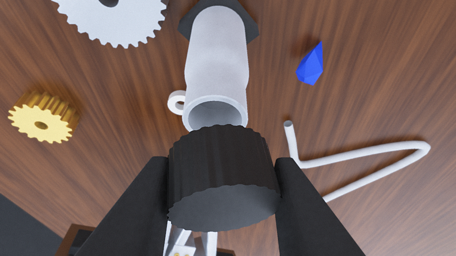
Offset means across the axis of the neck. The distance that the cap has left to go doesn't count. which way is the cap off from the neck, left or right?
right
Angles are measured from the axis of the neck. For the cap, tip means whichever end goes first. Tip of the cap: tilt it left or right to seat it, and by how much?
Right by 7°
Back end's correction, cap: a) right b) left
b
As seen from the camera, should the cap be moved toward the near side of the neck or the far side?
far
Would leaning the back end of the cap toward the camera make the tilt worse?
No
